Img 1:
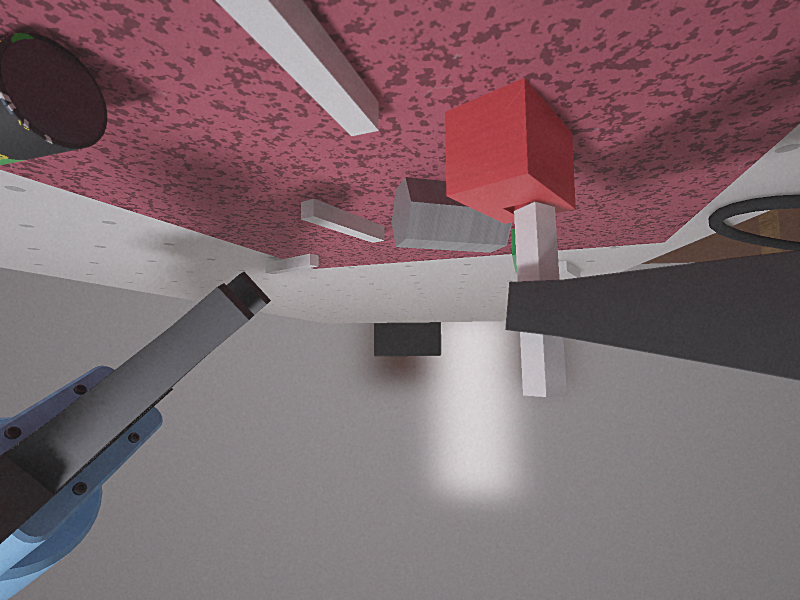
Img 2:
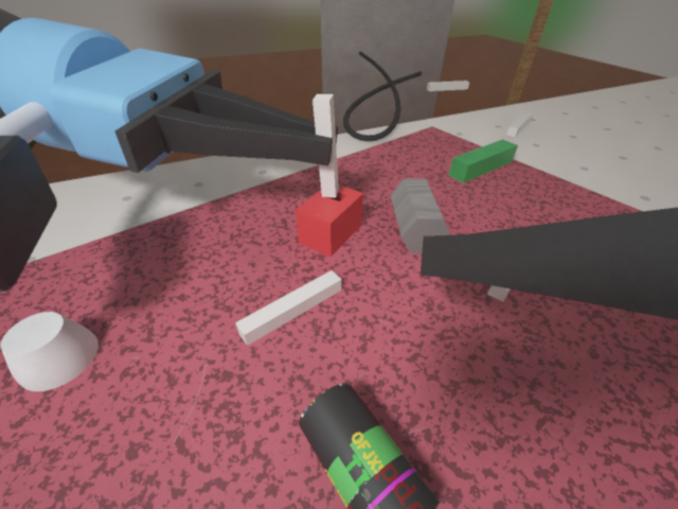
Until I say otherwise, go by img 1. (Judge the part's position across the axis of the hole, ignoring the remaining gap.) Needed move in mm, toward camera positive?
-2.9 mm

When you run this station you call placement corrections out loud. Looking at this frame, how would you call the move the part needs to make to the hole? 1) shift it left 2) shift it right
1

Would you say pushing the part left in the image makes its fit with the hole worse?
No

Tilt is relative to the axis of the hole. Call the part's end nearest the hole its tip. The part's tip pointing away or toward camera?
away

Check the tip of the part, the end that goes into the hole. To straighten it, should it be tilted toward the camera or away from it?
Toward the camera

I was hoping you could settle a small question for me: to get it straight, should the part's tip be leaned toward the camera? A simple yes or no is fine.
Yes

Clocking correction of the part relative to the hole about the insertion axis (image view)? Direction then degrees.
CW 20.2 deg

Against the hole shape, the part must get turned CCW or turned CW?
CW

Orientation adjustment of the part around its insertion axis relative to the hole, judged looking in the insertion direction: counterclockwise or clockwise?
clockwise
